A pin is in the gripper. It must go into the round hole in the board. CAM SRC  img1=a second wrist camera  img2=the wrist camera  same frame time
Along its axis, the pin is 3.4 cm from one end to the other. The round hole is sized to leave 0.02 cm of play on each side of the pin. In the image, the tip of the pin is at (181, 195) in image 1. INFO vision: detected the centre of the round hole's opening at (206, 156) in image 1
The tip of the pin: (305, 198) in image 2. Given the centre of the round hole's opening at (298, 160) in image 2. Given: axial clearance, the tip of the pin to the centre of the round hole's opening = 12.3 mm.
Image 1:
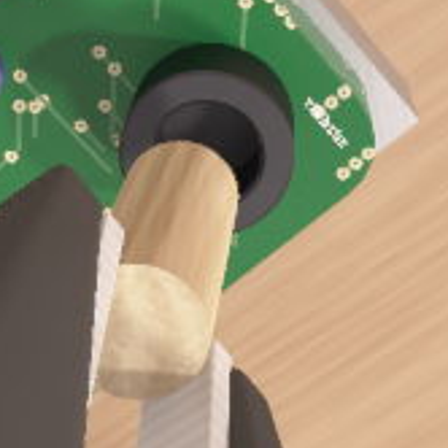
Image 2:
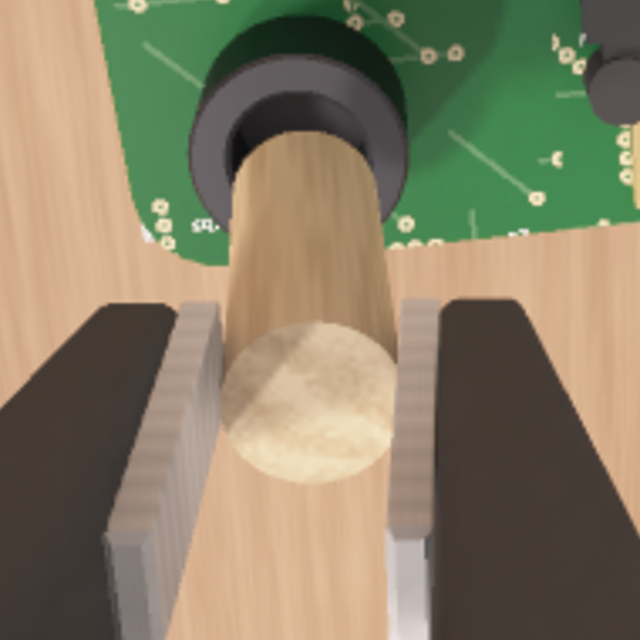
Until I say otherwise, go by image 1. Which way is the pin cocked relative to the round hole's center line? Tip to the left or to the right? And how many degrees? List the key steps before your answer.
Tip at (181, 195)
30 mm back along its center line: (142, 313)
If it were straight, that would be at (153, 327)
The difference has a component of 13.6 px to the left
At about 12.62 px/mm, that's 13.6 / 12.62 = 1.1 mm
Its rear end leans asin(1.1 / 30) = 2° that way, so its tip points to the right
So: Right, 2 degrees
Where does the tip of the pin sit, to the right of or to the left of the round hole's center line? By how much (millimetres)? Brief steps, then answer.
Tip at (181, 195), round hole at (206, 156)
Gap along the axis ≈ 12.3 mm
Pushed straight in, it lands at (189, 156)
Its miss has a component of 16.7 px to the left
Scale that way ≈ 9.24 px/mm
Offset = 16.7 / 9.24 = 1.8 mm
So: Left, 1.8 mm
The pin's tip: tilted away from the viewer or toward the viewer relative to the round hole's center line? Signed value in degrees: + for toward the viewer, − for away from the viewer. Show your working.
If it were straight, the pin would be seen about 21° from end-on
It's seen about 19° from end-on
Its rear end leans 21 - 19 = 2° toward the viewer, so its tip points away from the viewer
So: -2
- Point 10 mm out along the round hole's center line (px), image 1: (201, 188)
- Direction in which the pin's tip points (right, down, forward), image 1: [0.02, -0.34, 0.94]
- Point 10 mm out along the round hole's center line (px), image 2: (294, 204)
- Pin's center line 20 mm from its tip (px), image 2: (309, 307)
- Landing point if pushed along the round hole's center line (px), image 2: (310, 144)
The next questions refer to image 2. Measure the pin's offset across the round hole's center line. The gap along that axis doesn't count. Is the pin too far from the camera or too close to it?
Too close to the camera, by 1.6 mm.
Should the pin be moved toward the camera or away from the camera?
away from the camera
